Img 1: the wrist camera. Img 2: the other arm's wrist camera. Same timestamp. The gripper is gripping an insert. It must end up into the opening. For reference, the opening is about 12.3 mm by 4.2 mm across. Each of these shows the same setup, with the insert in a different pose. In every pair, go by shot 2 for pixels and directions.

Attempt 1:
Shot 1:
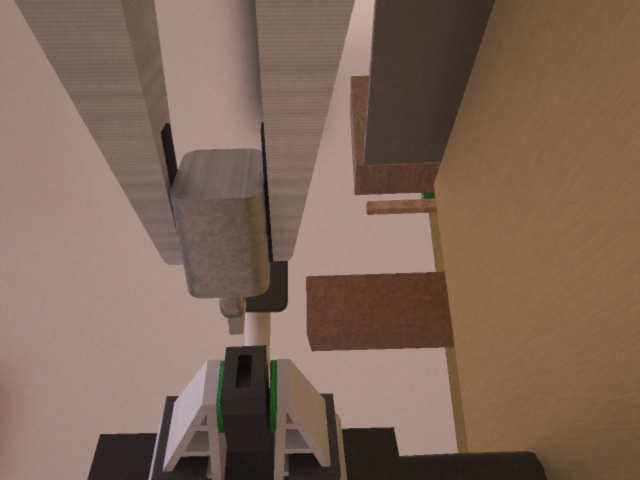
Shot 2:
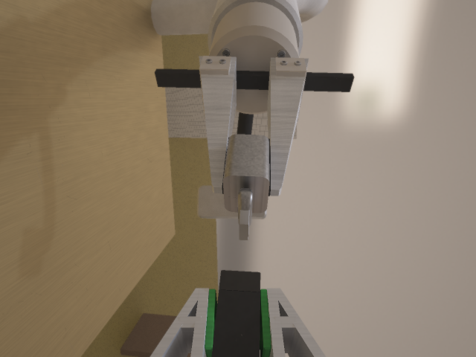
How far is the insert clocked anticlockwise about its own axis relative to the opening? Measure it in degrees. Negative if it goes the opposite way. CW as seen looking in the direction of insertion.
0.0
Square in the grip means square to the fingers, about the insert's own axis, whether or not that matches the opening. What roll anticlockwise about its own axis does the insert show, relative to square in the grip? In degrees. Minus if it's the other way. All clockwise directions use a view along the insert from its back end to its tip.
0.0
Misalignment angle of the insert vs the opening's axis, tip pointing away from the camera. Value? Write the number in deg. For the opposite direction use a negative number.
0.0
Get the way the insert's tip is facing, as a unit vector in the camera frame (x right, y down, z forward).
[-0.06, 0.74, -0.67]

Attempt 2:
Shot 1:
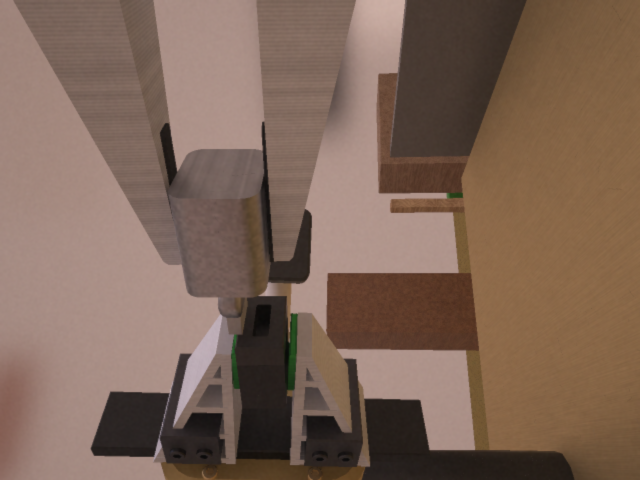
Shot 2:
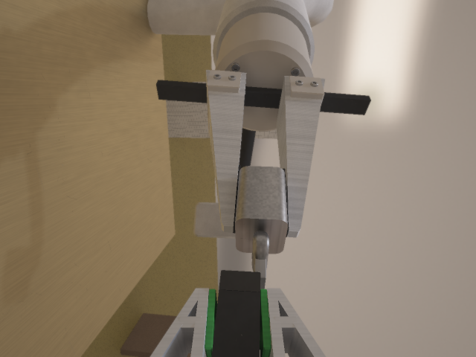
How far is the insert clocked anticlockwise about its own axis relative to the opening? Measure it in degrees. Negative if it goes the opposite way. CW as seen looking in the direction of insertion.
-0.6
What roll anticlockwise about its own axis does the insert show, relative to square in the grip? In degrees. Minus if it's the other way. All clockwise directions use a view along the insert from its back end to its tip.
-3.7
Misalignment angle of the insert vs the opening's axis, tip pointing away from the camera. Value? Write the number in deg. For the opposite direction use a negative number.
0.0
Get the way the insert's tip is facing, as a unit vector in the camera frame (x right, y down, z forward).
[-0.06, 0.74, -0.67]
